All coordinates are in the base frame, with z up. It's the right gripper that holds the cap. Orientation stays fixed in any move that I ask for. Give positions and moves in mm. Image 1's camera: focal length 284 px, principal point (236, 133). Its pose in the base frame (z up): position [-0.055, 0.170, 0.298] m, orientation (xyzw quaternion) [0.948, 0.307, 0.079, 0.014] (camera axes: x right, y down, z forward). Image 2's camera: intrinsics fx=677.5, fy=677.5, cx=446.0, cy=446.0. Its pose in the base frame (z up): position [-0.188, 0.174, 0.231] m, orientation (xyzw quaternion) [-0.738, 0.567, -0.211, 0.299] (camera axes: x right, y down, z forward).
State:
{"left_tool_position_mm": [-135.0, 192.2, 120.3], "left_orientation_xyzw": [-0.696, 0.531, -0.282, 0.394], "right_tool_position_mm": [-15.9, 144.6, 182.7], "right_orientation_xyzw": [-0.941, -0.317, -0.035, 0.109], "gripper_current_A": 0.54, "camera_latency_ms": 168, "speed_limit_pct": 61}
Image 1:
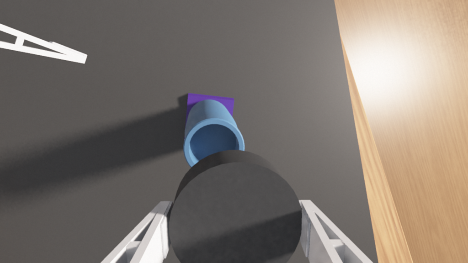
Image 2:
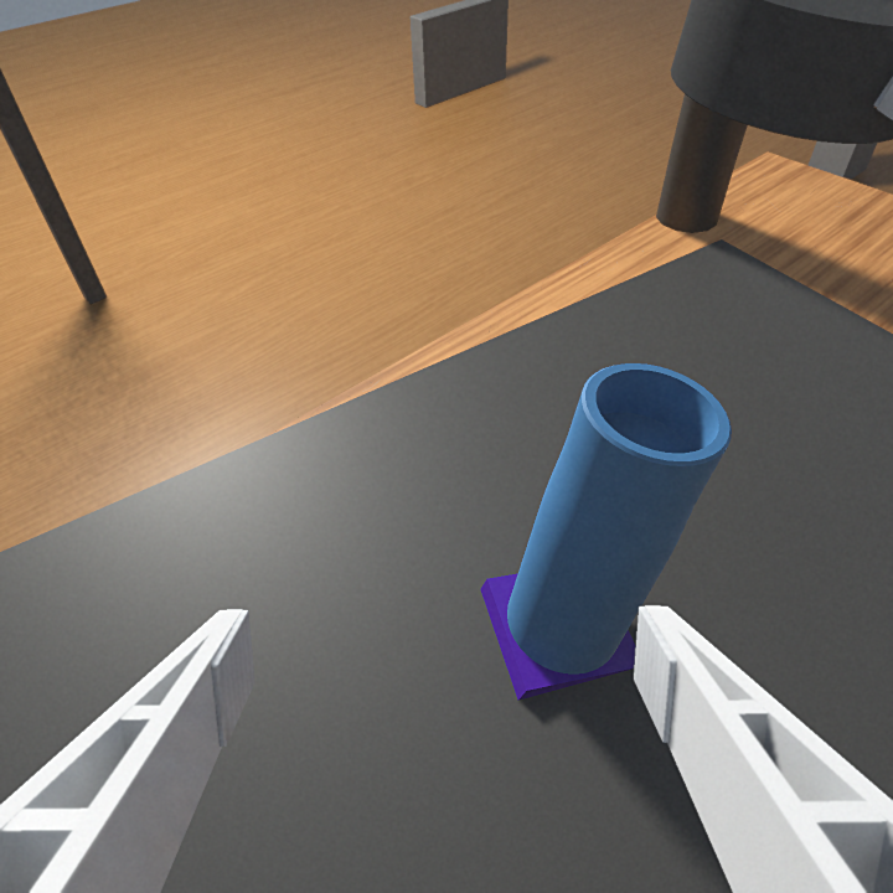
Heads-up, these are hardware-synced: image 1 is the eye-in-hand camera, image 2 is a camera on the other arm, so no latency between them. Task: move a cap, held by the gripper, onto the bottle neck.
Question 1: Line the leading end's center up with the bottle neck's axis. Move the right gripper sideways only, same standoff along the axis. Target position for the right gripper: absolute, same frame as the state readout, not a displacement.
[-20.1, 143.8, 182.9]
